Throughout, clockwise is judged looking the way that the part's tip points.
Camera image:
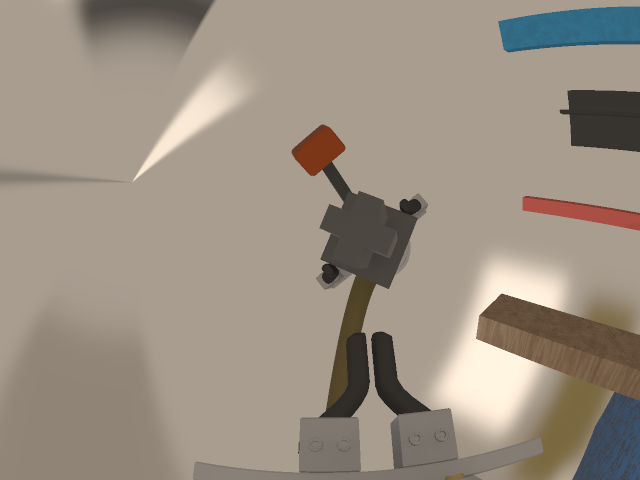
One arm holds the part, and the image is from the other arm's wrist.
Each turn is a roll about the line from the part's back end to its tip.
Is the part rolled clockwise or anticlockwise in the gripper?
clockwise

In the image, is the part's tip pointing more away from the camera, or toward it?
toward
